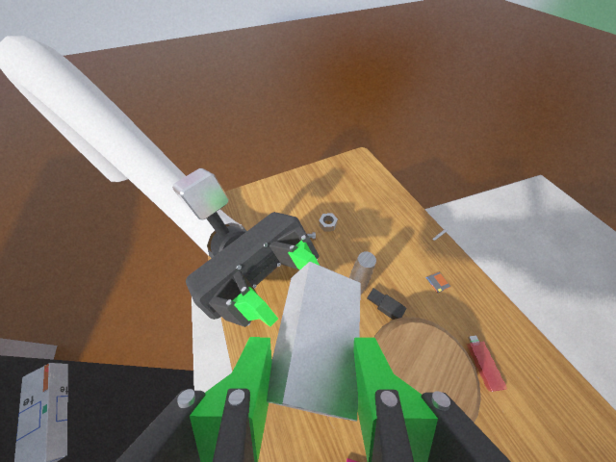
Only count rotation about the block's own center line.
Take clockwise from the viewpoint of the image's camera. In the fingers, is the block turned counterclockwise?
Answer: no
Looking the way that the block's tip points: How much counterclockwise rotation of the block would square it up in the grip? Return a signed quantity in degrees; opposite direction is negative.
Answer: 28
